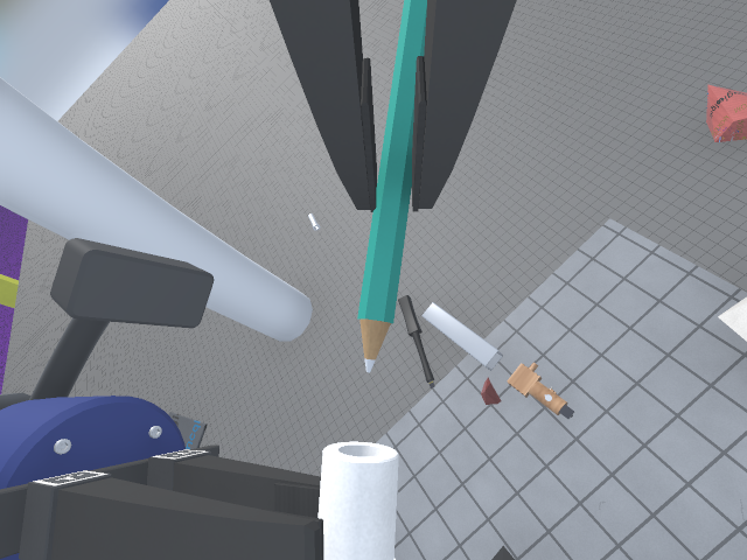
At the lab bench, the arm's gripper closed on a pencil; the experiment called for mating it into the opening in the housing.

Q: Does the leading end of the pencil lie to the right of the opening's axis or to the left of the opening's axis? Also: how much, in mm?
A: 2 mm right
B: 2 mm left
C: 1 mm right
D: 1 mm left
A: C
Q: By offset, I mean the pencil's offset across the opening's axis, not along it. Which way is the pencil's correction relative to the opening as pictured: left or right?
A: Left
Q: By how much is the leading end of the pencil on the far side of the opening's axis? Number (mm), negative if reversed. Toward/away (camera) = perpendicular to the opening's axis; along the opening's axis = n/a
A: -4
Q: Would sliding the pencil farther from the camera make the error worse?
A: No
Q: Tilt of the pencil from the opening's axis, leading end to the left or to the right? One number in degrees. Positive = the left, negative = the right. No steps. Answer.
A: 5
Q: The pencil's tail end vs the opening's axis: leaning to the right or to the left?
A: Right
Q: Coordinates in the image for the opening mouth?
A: (361, 450)
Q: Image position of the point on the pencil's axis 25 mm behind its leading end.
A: (381, 274)
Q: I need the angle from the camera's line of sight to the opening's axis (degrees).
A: 76
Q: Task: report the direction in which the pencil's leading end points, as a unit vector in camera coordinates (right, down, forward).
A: [-0.14, 0.98, -0.16]
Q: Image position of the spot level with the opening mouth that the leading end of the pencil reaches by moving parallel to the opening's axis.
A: (363, 455)
